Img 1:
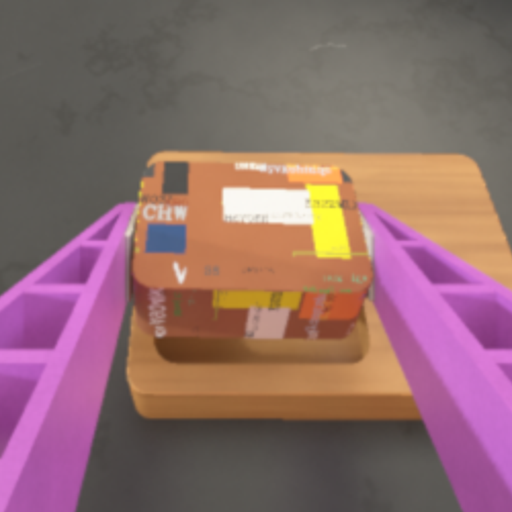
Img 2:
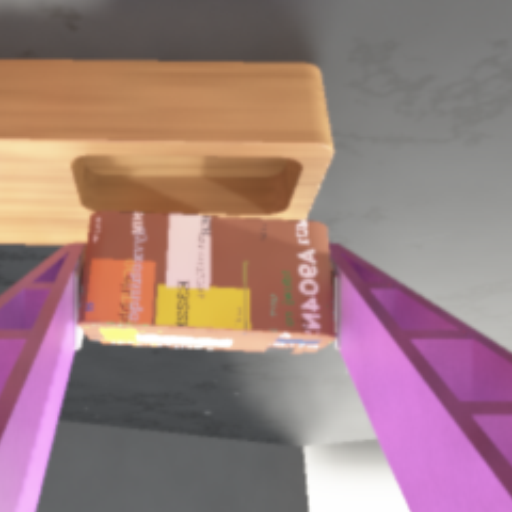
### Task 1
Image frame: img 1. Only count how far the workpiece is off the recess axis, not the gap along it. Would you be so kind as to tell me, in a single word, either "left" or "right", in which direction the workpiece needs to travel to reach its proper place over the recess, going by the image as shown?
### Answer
right

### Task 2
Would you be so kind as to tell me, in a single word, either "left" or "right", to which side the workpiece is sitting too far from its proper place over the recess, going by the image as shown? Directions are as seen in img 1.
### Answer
left

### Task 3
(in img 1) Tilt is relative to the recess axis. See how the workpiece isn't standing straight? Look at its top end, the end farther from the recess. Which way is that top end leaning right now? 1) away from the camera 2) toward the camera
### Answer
1

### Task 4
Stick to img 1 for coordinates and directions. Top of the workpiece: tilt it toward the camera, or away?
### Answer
Toward
